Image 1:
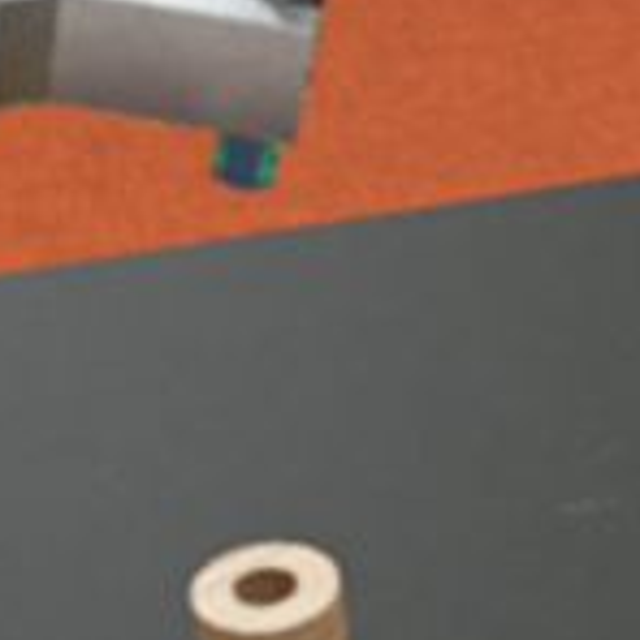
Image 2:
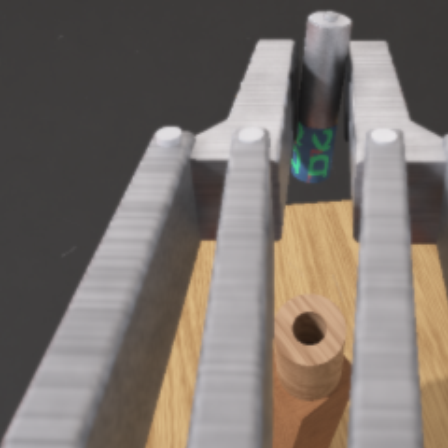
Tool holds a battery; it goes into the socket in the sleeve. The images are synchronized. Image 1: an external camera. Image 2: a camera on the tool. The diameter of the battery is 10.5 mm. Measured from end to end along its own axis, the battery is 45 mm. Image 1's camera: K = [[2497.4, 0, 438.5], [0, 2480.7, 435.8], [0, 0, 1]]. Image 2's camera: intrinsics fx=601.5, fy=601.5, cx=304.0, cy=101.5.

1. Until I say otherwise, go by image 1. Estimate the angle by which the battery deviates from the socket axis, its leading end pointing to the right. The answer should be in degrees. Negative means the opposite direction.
-16

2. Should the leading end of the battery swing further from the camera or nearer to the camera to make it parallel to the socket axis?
nearer

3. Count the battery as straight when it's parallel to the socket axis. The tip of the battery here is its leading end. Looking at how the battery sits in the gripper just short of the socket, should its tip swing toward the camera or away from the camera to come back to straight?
Its tip should swing 8° toward the camera.

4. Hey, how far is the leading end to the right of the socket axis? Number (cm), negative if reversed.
0.61

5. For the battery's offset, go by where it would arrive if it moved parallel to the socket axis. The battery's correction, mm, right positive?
-6.1 mm
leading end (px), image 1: [242, 174]
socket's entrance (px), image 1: [265, 586]
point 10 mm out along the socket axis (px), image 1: [258, 541]
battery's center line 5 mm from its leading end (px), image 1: [247, 149]
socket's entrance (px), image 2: [309, 328]
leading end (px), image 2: [310, 172]
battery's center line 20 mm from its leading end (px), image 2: [318, 107]
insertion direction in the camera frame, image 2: [0.00, 0.70, 0.71]
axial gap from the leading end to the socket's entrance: 8.32 cm
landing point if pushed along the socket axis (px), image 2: [309, 311]
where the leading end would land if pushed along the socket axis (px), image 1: [299, 584]

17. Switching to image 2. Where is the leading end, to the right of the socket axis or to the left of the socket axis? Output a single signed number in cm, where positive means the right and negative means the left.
-0.01
